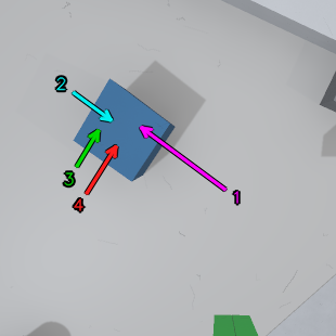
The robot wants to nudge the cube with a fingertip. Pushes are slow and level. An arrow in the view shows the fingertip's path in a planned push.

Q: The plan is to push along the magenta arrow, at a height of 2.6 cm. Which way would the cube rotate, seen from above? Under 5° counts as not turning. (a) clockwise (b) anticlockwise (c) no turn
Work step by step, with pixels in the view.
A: The push goes from (224, 189) to (141, 127).
In the view, it goes mostly left.
The center of mass is at (128, 133).
The push's line passes above the center of mass.
Pushing left, above the center of mass, turns it counterclockwise.
Answer: b
